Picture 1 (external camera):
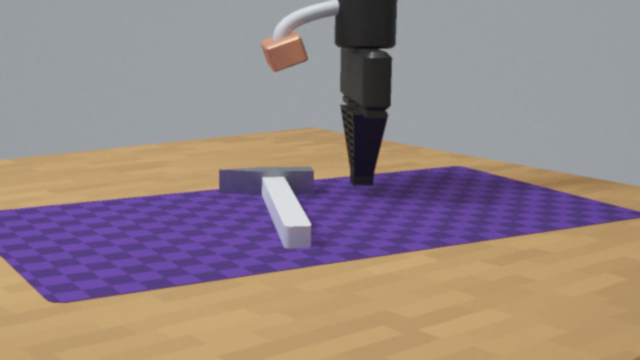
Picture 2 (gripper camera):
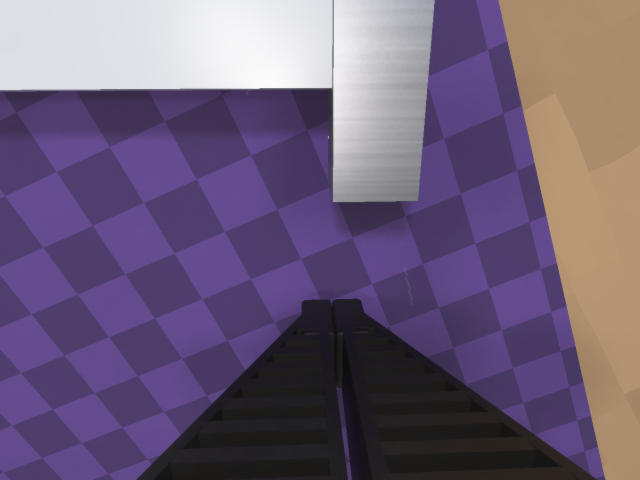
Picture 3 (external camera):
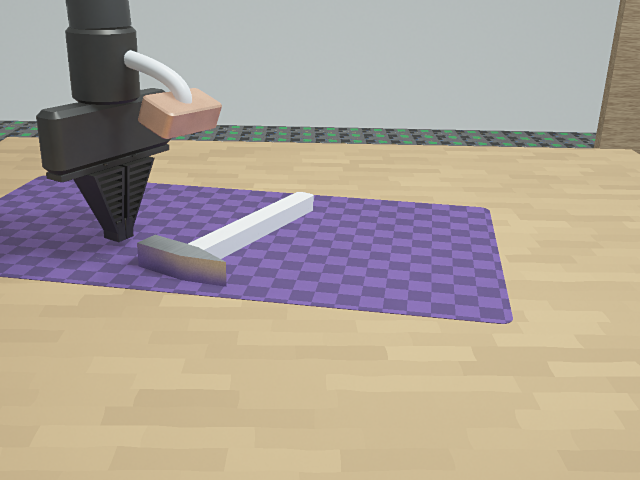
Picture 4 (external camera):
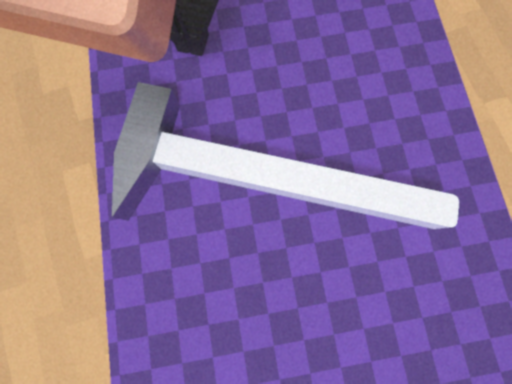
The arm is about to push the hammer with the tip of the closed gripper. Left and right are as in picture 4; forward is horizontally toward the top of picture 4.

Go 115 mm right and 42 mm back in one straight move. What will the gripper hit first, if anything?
Nothing
